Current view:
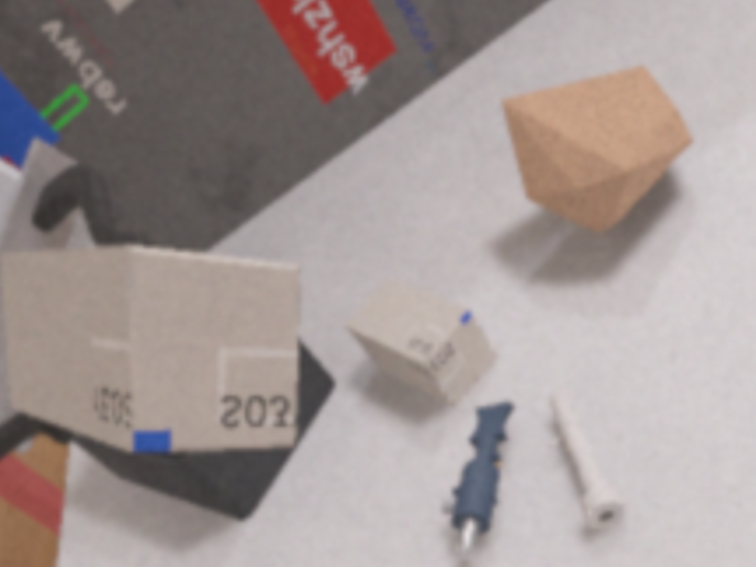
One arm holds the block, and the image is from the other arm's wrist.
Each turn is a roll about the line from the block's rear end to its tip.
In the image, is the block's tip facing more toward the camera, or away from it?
toward

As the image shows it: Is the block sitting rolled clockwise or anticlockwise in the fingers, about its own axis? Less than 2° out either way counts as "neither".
anticlockwise

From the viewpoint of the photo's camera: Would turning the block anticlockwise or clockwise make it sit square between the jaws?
clockwise

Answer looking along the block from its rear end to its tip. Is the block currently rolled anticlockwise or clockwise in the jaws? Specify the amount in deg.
clockwise, 24°

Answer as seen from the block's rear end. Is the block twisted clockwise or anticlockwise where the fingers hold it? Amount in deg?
clockwise, 24°
